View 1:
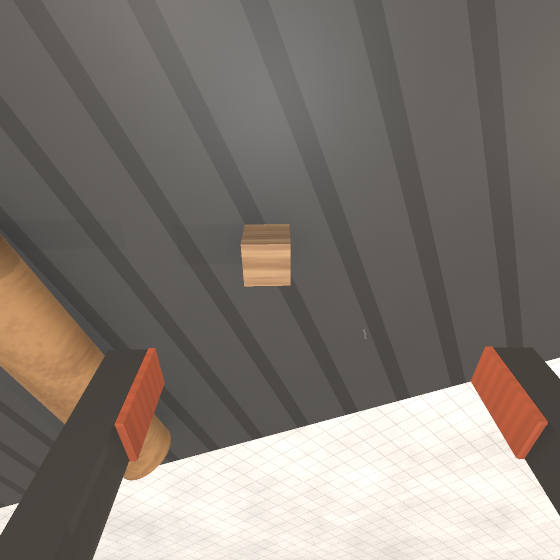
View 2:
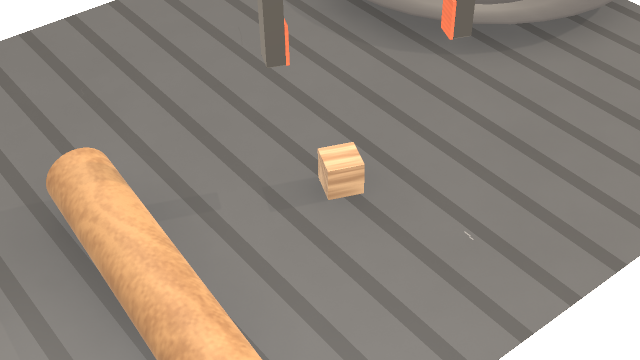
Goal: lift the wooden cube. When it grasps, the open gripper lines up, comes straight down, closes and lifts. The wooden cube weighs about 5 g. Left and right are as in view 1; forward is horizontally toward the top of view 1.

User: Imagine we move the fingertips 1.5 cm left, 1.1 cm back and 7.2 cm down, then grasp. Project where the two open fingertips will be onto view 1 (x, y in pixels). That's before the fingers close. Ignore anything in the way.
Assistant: (177, 263) and (360, 262)

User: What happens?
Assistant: It's held firmly, and lifts cleanly.
